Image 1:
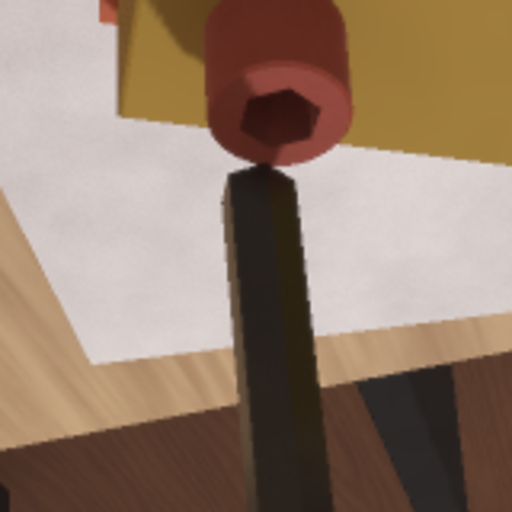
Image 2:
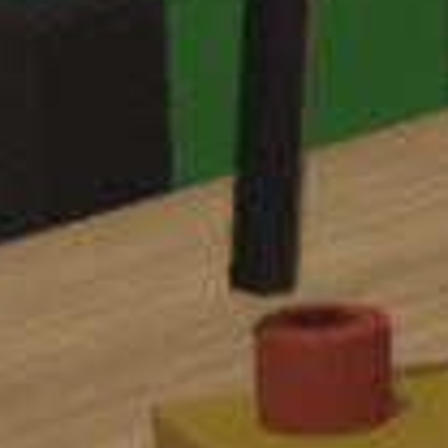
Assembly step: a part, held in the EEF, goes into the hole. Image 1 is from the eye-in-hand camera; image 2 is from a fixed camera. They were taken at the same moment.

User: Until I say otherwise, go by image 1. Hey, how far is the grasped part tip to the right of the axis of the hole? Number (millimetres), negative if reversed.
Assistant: -3
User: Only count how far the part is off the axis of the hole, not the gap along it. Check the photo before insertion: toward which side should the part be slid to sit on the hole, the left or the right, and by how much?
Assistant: The right, 3 mm
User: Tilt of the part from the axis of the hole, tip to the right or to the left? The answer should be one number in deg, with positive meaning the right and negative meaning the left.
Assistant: -2
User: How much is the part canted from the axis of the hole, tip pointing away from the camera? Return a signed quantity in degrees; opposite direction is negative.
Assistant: +5
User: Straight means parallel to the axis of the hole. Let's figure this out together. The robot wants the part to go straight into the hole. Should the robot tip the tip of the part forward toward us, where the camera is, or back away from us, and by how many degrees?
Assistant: Forward toward us, 5 degrees.
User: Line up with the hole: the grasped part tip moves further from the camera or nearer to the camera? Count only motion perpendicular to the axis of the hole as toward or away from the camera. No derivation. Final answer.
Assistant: nearer
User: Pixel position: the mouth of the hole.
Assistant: (280, 119)
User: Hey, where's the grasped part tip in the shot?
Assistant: (257, 187)
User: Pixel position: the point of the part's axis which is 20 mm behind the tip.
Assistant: (273, 339)
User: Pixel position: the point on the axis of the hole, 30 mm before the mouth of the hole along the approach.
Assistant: (295, 370)
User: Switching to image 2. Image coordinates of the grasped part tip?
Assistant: (263, 289)
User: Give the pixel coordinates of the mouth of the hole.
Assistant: (321, 319)
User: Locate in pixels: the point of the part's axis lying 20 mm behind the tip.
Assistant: (273, 106)
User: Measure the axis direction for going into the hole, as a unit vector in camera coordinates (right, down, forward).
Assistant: [0.03, 1.00, 0.07]
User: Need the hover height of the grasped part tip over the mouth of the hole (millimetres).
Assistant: 4
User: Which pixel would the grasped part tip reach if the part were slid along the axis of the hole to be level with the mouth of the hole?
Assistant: (265, 325)
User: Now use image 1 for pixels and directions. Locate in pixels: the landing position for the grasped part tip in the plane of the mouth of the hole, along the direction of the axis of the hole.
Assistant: (256, 158)
